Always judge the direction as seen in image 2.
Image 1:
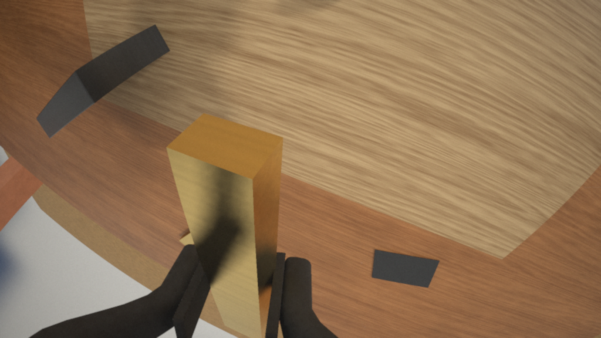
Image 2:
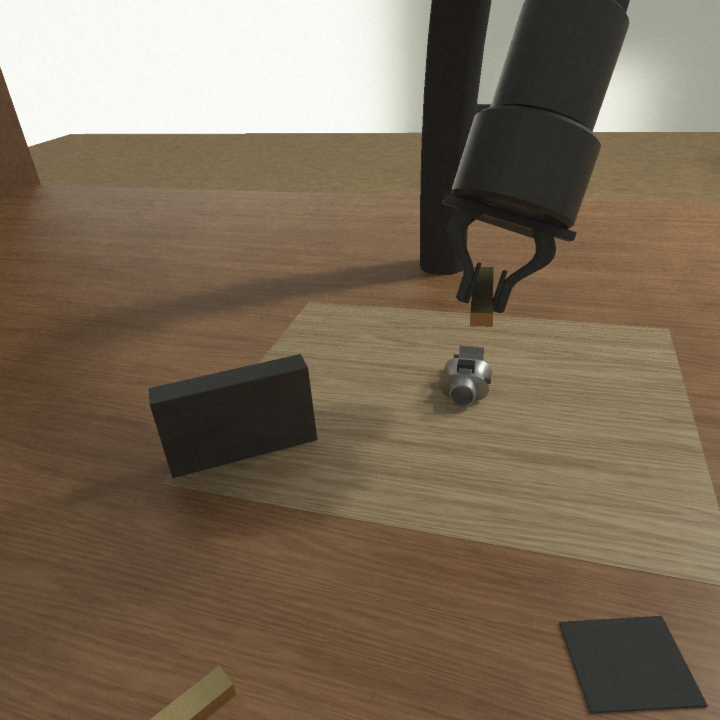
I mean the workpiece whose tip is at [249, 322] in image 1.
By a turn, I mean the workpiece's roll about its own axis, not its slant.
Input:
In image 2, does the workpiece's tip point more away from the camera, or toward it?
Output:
Toward
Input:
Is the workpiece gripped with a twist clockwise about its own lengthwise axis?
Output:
No
